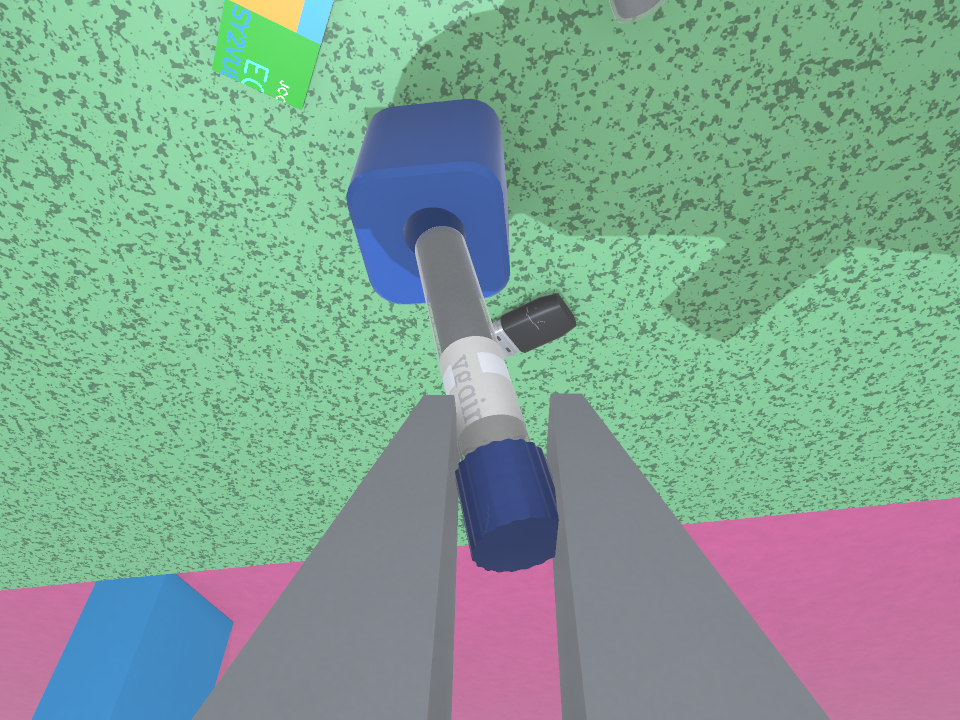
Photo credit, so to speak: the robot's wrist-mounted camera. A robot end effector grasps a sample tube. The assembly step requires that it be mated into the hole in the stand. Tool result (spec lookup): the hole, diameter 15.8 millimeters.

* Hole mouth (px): (434, 234)
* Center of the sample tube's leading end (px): (439, 246)
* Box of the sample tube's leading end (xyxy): [416, 226, 462, 265]
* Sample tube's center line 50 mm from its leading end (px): (481, 397)
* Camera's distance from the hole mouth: 16.2 cm
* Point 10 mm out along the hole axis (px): (431, 258)
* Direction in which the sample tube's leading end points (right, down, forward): [-0.20, -0.69, 0.70]
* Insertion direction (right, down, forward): [0.02, -0.71, 0.71]
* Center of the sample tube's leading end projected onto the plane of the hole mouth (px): (442, 226)
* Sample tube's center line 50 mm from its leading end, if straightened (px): (423, 403)
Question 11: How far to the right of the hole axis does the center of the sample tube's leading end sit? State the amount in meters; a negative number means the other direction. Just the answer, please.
0.002
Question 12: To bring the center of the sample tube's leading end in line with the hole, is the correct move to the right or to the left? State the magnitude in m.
Left, 0.002 m
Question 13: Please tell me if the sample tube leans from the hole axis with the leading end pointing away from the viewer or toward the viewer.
Away
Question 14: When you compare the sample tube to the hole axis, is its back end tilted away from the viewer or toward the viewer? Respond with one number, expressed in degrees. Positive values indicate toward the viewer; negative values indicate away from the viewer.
2
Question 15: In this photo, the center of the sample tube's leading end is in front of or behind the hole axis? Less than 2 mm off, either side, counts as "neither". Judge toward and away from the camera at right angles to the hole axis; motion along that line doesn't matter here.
In front
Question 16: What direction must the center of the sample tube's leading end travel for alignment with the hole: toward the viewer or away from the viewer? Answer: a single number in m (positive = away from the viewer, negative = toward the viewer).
0.003
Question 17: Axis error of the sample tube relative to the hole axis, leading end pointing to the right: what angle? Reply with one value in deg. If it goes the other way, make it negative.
-12
